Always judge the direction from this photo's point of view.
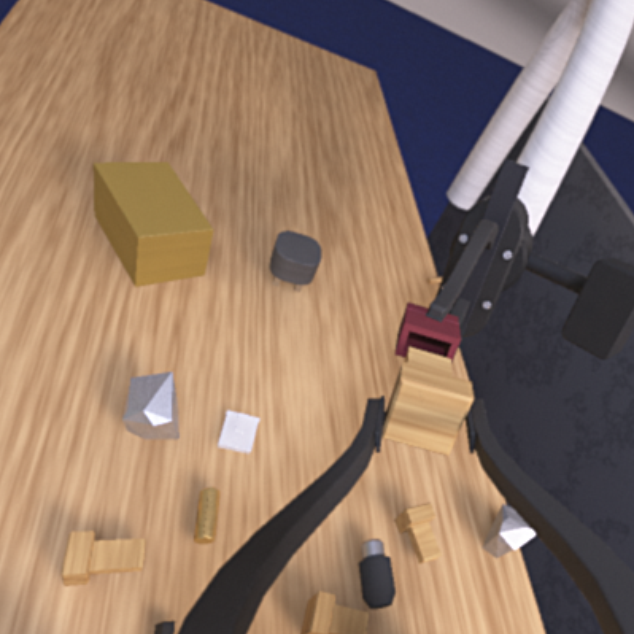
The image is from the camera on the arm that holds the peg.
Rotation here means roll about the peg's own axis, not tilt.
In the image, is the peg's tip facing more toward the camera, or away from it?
away

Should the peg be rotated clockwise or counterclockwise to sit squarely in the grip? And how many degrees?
counterclockwise, 18 deg
